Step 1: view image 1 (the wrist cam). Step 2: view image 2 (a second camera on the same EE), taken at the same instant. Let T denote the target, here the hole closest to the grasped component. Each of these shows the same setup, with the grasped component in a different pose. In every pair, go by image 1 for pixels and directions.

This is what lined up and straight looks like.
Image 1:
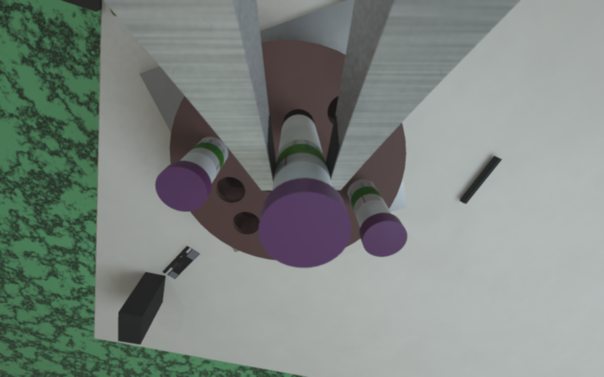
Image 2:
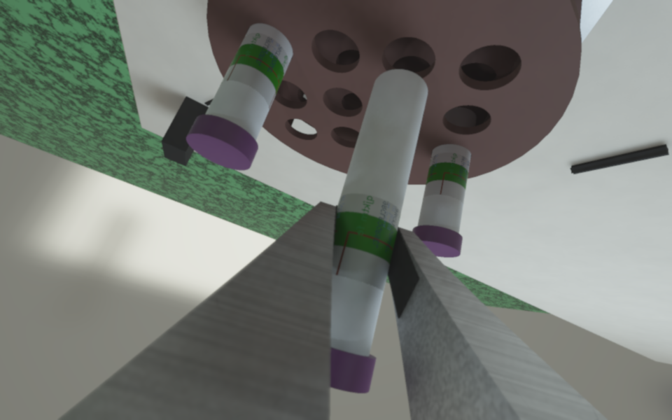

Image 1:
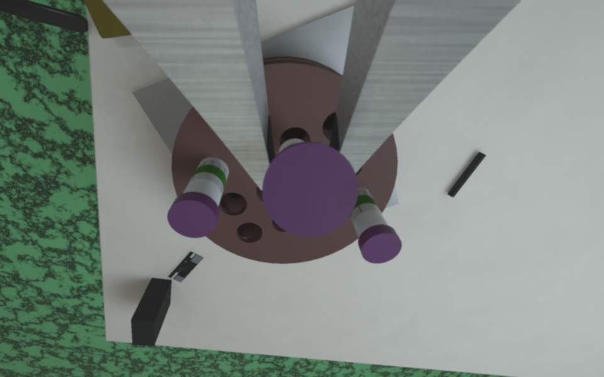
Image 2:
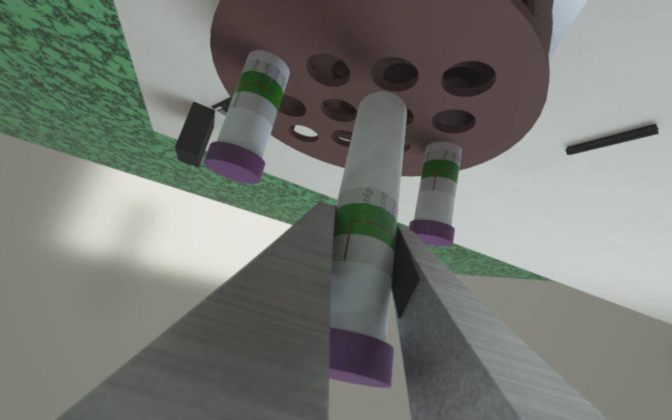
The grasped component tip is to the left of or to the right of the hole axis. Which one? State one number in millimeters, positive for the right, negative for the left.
-2.0
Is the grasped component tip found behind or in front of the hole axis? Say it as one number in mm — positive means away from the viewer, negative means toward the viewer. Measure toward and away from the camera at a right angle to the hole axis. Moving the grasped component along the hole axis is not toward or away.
1.8
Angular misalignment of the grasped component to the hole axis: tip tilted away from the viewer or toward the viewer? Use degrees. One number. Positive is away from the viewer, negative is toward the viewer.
19
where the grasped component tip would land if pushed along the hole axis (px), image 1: (293, 144)

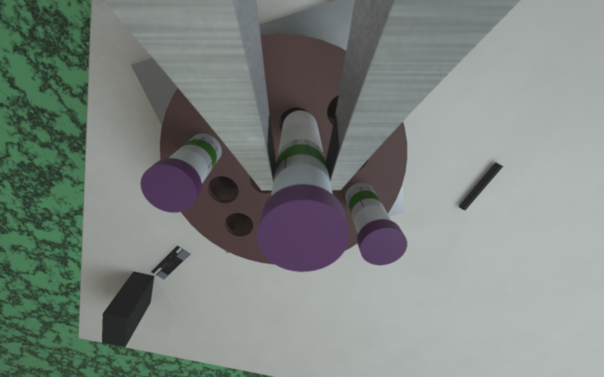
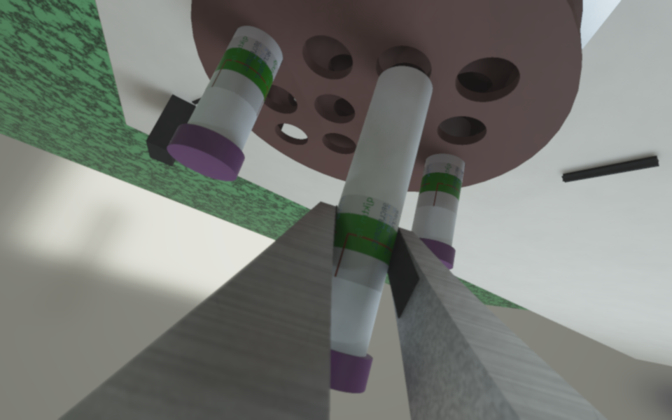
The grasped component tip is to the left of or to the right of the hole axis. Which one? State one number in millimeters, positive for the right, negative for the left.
2.8
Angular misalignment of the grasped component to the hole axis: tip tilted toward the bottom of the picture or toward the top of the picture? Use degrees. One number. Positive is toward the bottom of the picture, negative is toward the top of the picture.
-2
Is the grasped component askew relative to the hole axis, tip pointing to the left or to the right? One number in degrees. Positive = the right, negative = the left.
1
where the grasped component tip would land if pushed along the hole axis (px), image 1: (299, 124)

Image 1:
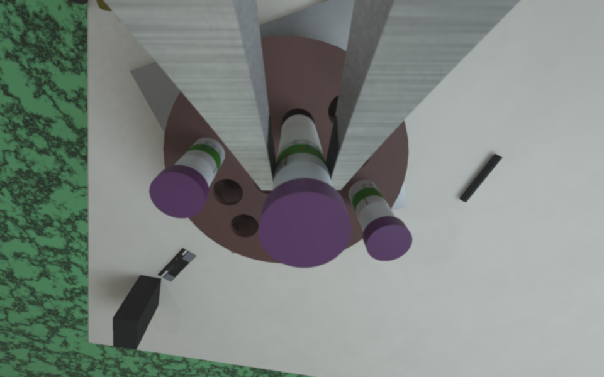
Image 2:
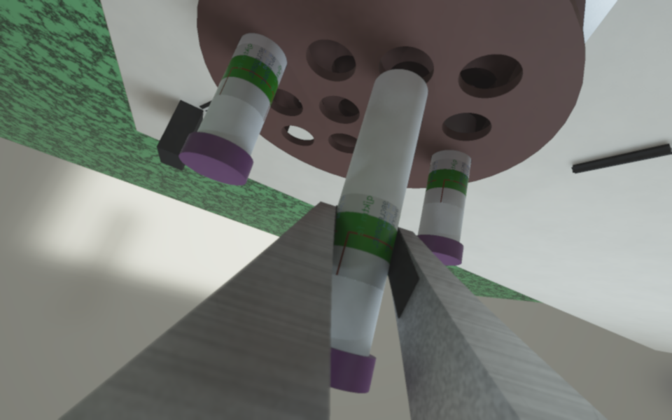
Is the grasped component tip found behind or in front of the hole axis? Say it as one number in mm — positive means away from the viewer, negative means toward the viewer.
1.9
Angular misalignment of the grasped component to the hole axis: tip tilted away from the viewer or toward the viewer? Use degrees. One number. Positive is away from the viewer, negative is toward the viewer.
1
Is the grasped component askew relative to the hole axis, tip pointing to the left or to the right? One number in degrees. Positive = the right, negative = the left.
1
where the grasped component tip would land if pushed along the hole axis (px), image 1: (298, 128)

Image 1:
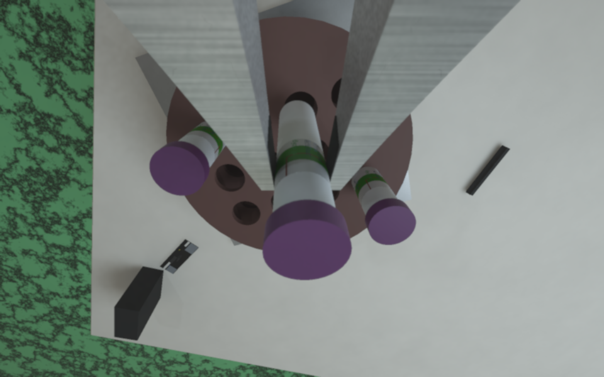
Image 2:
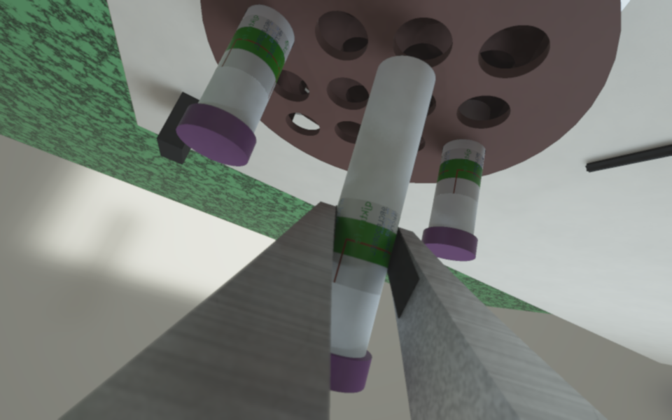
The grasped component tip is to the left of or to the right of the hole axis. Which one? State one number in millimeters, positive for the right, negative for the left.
-3.0
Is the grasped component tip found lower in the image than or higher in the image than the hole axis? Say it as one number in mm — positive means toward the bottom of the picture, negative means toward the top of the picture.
2.9
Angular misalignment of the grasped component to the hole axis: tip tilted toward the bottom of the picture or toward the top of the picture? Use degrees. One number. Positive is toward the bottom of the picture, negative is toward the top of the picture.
-9
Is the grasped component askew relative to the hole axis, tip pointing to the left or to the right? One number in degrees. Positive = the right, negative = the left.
-1
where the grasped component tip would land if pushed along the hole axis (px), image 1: (296, 113)

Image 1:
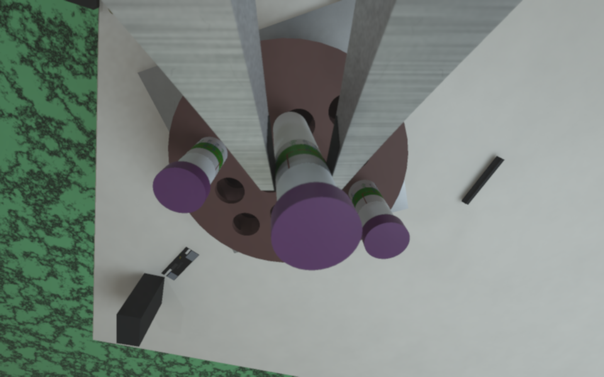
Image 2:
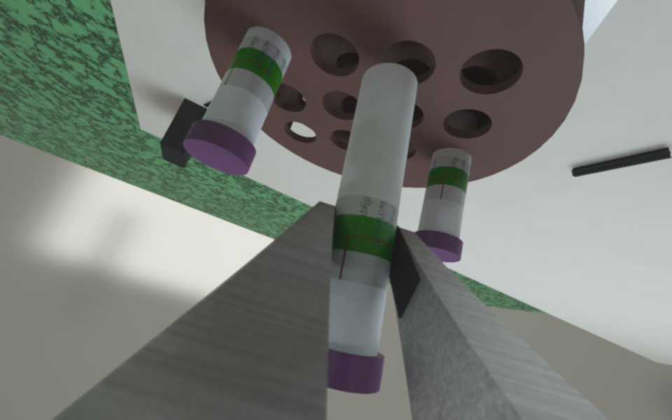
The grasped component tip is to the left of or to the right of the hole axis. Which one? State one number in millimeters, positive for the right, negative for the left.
-6.6
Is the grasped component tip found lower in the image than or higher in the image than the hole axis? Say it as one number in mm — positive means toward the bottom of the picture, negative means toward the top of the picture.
-1.2
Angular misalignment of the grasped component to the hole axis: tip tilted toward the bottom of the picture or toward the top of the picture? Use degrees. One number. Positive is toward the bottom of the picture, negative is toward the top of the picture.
-2
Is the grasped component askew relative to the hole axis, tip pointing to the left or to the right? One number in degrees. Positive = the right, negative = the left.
-5
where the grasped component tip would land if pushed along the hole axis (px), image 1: (290, 124)
